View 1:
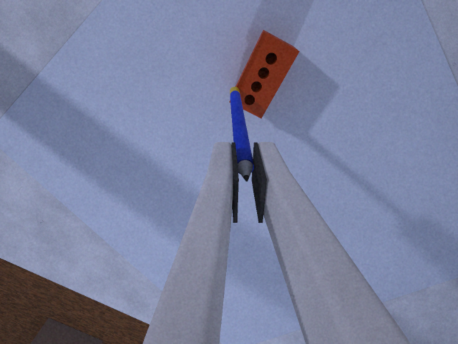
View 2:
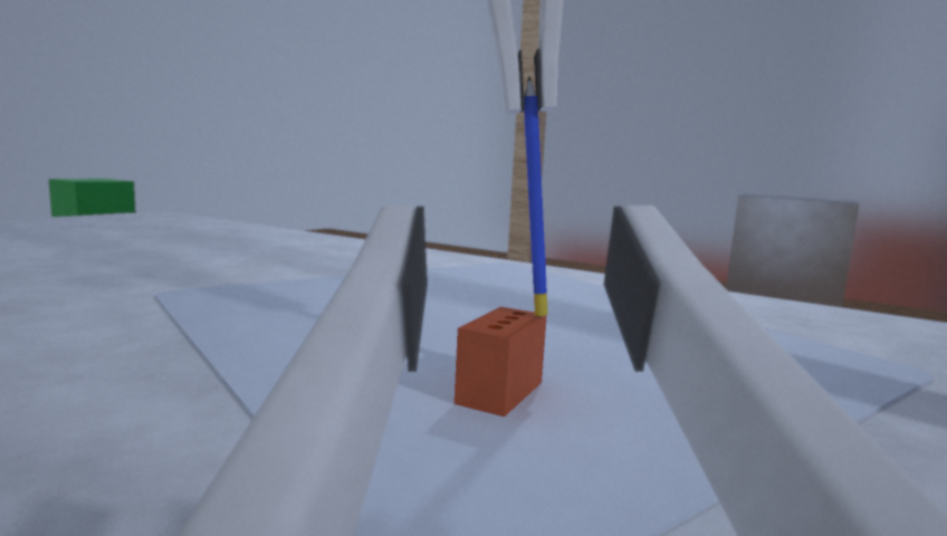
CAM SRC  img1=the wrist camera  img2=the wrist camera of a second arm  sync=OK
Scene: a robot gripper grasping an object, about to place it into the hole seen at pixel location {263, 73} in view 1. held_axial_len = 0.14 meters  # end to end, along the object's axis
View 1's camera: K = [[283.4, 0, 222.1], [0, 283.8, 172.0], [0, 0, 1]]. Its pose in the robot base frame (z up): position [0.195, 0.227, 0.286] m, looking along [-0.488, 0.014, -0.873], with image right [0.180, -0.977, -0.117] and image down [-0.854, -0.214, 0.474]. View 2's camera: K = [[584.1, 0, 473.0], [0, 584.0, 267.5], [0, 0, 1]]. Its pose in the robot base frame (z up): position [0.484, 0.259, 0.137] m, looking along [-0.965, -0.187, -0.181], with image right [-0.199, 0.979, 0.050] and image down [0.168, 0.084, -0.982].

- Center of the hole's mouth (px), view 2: [503, 322]
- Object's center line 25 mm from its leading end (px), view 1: [235, 99]

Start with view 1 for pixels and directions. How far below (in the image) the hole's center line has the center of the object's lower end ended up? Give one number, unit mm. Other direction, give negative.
+14.5

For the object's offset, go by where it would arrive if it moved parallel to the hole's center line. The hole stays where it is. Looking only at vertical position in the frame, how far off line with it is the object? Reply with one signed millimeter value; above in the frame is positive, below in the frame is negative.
-14.5 mm
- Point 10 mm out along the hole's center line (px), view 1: [263, 75]
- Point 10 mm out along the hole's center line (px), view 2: [504, 305]
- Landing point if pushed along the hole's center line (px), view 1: [234, 90]
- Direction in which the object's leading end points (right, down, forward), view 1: [0.00, -0.51, 0.86]
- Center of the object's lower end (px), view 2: [541, 315]
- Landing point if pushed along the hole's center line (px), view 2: [541, 317]
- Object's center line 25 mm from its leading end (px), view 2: [539, 274]
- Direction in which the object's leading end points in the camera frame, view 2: [0.07, 0.99, 0.15]

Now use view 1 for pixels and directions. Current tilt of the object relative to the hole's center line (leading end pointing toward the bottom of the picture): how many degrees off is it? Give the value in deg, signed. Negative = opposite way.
-2.0
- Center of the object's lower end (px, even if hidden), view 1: [234, 91]

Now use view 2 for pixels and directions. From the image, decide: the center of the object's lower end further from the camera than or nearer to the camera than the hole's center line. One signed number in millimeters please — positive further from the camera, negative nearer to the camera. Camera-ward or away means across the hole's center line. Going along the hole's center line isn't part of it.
+16.4

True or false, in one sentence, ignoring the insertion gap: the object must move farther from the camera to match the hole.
False, it must not move farther from the camera.
